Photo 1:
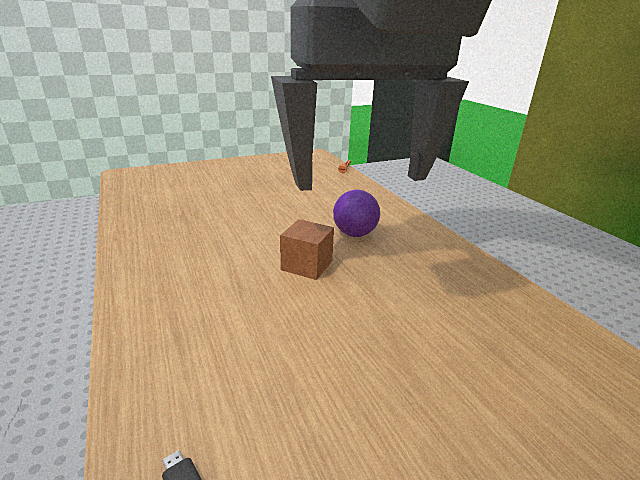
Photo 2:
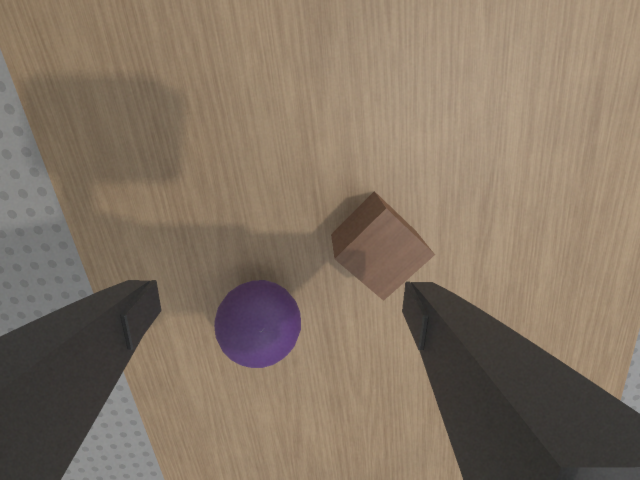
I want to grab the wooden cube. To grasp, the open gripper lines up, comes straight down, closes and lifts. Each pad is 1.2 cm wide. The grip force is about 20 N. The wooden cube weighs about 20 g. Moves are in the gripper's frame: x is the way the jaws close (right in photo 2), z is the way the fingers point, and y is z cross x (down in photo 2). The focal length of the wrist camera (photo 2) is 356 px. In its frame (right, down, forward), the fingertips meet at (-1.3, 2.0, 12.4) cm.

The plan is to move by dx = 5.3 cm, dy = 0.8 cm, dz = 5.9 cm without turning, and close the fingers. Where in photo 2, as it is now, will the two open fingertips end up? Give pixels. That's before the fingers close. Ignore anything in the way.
(312, 251) and (476, 252)

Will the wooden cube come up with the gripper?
Yes.
